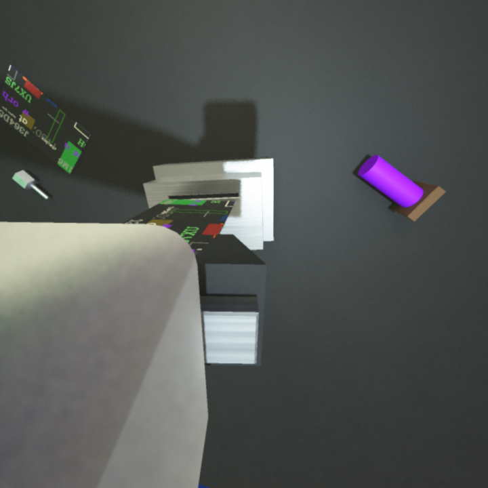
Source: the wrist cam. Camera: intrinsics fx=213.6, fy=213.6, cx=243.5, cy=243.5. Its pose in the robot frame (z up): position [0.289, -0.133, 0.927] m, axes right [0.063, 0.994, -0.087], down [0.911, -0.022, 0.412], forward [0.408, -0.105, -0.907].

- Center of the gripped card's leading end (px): [200, 200]
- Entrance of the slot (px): [203, 196]
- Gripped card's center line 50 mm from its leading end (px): [177, 220]
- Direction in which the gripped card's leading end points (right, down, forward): [0.08, -0.41, 0.91]
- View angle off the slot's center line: 20°
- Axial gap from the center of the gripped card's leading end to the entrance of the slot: 2.8 mm
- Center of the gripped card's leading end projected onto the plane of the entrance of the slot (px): [201, 199]
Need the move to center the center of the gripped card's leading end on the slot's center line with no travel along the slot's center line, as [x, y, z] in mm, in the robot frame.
[-2.4, 1.5, 0.0]
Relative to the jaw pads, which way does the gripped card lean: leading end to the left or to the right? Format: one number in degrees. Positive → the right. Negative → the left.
4
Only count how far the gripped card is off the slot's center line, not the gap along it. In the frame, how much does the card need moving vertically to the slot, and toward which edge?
2.5 mm, toward the top edge
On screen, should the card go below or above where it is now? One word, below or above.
above
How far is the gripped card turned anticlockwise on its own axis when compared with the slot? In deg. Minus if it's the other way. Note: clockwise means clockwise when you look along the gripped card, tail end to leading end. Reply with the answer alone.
-4
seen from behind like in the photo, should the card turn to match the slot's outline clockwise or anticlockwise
anticlockwise
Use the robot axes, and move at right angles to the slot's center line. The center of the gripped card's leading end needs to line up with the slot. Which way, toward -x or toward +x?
-x
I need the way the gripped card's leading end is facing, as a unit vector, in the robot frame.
[0.00, -0.01, -1.00]
